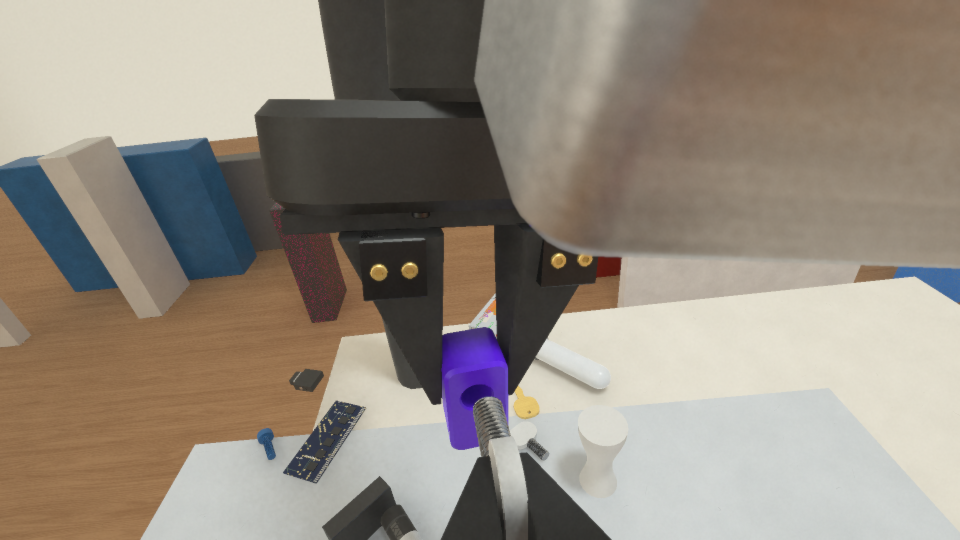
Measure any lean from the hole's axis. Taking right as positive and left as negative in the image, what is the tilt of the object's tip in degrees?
3.2°
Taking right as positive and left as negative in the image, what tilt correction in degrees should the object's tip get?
-3.2°
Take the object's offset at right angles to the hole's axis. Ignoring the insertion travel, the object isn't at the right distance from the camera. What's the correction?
Bring it closer to the camera.
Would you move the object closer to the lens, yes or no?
Yes
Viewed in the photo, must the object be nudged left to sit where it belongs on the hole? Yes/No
Yes
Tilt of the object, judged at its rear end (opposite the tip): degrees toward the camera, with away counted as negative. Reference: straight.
4.1°
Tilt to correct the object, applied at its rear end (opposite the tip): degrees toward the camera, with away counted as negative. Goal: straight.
-4.1°
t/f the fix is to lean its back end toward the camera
false
